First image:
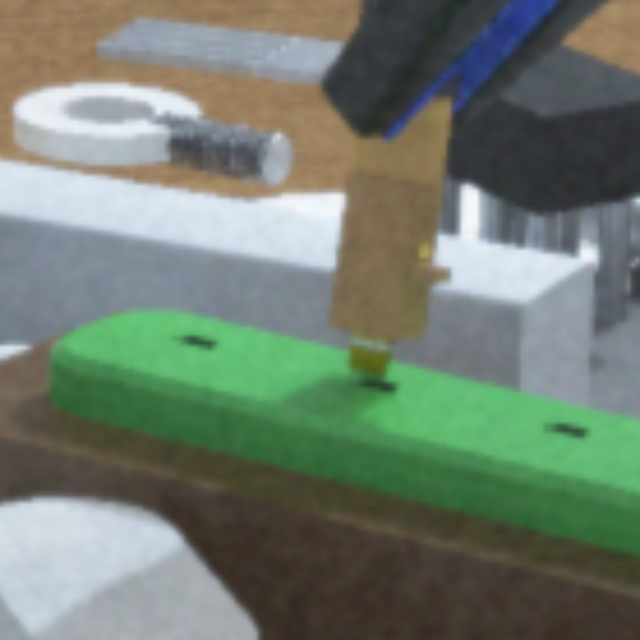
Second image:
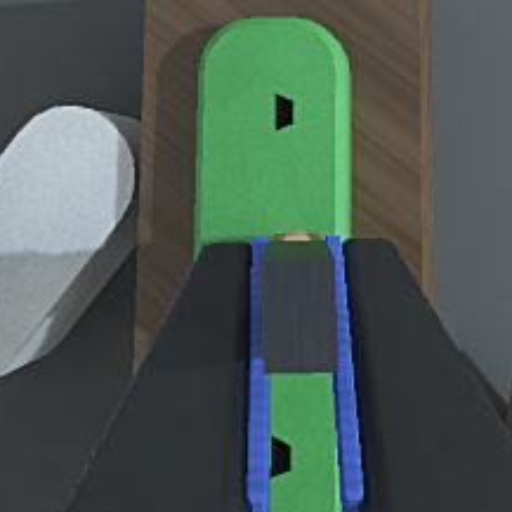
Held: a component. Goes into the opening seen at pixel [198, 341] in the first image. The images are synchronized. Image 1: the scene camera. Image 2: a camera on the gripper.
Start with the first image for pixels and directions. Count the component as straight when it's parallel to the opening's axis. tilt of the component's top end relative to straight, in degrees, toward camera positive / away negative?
-9°

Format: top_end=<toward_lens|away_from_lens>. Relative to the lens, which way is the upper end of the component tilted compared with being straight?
top_end=away_from_lens

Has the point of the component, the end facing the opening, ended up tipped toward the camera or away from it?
Toward the camera

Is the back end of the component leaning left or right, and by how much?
Right, 5°

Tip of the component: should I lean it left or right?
Right.

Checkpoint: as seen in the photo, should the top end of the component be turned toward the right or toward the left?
left

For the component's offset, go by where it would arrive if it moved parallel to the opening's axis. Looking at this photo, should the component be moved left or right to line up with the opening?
It should be moved left.

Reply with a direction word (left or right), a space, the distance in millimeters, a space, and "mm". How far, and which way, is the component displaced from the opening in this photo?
right 20.0 mm

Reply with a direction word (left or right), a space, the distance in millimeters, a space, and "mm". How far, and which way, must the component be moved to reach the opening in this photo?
left 20.0 mm

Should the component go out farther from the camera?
Yes

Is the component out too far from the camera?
No

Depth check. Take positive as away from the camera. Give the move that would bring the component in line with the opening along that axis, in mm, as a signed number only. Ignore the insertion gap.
+10.7
